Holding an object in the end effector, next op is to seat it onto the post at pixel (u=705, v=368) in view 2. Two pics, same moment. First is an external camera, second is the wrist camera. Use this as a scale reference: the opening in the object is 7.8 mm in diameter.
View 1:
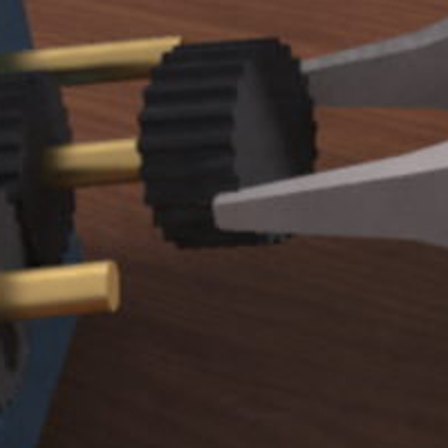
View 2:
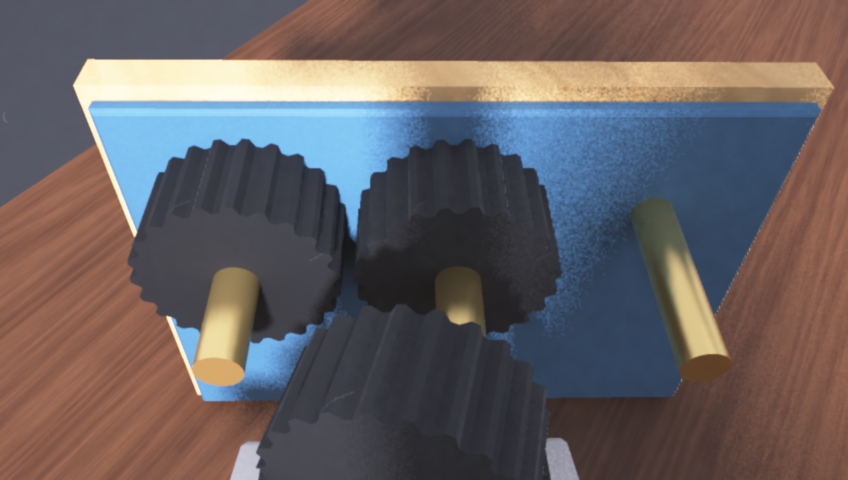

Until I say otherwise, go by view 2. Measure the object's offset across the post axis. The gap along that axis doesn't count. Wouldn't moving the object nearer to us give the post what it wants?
No

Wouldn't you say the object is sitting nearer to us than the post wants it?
Yes

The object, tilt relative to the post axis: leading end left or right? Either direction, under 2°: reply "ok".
Right

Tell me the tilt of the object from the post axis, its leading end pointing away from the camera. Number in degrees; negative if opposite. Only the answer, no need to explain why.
10

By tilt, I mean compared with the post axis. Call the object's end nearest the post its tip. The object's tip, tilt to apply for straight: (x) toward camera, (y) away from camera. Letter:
x
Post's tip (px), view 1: (183, 55)
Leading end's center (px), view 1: (186, 146)
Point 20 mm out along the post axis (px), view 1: (291, 45)
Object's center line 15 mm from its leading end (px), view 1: (271, 140)
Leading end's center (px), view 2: (421, 395)
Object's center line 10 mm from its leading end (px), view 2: (403, 459)
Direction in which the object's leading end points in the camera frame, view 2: [0.22, -0.63, 0.75]
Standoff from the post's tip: 8 mm
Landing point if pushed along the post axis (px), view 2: (420, 348)
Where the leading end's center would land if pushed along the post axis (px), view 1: (139, 150)

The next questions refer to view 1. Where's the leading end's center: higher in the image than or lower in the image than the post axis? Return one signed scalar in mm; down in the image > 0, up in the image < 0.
16

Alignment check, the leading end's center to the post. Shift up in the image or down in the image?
Up
